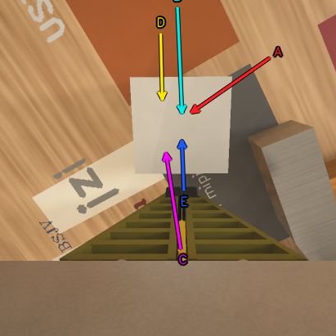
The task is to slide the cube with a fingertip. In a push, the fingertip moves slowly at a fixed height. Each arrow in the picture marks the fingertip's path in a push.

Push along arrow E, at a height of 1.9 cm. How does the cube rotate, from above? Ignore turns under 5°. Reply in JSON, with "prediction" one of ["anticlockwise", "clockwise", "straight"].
{"prediction": "straight"}
